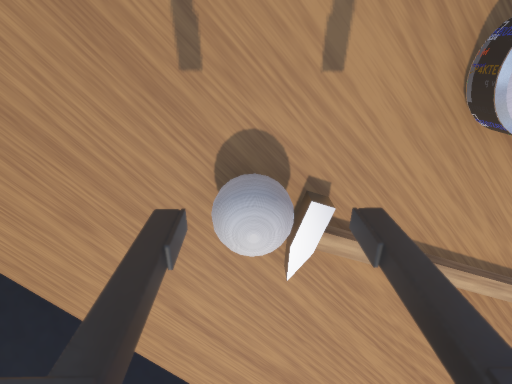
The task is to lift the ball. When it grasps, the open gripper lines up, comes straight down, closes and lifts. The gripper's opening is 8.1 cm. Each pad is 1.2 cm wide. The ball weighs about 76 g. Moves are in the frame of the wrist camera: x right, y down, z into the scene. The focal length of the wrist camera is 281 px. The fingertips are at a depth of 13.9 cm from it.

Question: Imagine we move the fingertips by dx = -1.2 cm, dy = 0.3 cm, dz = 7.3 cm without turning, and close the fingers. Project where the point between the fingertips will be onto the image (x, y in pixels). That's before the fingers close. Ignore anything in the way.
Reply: (248, 212)

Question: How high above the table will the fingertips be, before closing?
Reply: 3.4 cm

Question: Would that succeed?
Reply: Yes.
